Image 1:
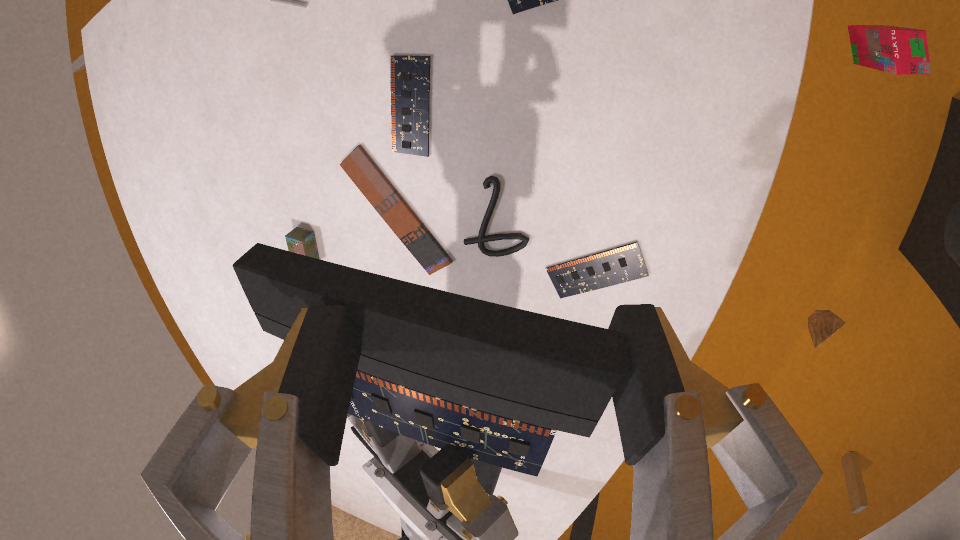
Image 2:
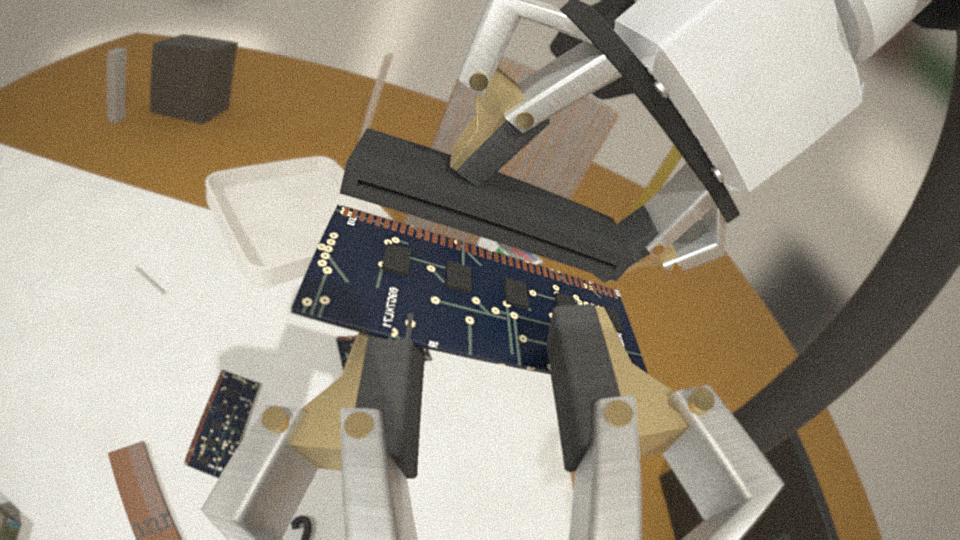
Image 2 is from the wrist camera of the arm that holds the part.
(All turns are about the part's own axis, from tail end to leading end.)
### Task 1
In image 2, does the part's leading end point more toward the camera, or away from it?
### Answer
away
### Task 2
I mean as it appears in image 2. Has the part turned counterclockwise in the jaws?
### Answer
no
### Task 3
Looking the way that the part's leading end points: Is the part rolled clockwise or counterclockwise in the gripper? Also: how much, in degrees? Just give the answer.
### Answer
25° clockwise
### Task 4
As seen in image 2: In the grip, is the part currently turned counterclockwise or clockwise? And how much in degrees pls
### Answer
25° clockwise
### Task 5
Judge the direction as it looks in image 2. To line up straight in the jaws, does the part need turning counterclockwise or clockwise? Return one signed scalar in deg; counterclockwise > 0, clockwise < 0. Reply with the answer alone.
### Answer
25
